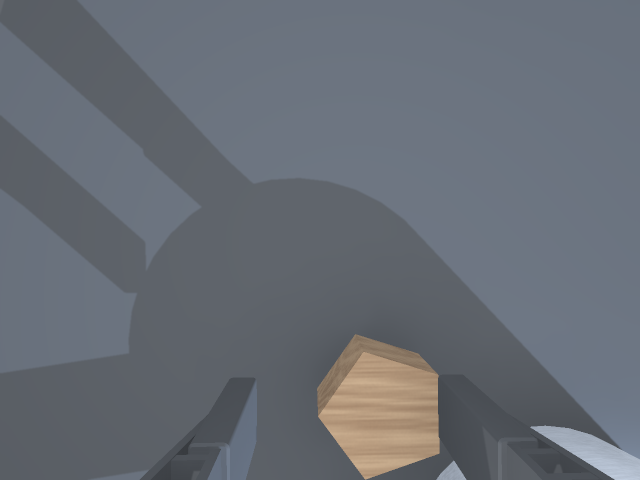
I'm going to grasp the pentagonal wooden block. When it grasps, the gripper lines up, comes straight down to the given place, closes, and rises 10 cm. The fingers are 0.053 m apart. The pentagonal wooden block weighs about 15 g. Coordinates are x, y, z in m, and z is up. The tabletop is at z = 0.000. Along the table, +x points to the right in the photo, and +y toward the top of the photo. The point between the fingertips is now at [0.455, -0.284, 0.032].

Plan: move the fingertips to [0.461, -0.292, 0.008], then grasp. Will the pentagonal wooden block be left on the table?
No.
